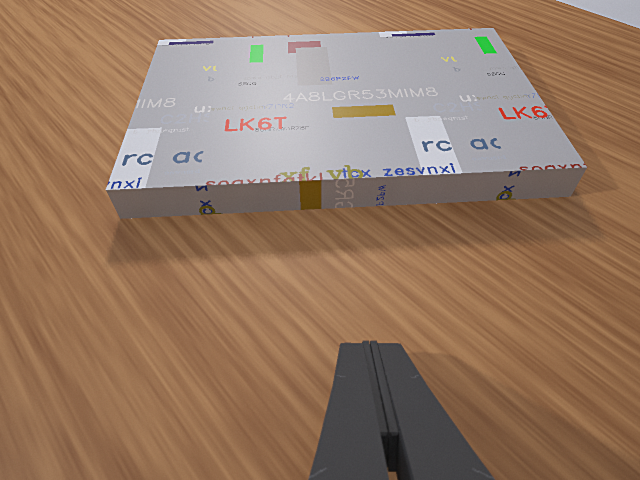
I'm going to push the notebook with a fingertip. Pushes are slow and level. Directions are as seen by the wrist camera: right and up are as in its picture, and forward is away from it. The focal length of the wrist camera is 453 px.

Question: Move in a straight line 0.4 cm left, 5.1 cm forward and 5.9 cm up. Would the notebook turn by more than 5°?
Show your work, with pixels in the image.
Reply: The push goes from (369, 354) to (339, 139).
In the image, it goes mostly up.
The center of mass is at (337, 107).
The push's line passes through the center of mass.
Pushing up, through the center of mass, slides it with almost no turn.
Answer: No.
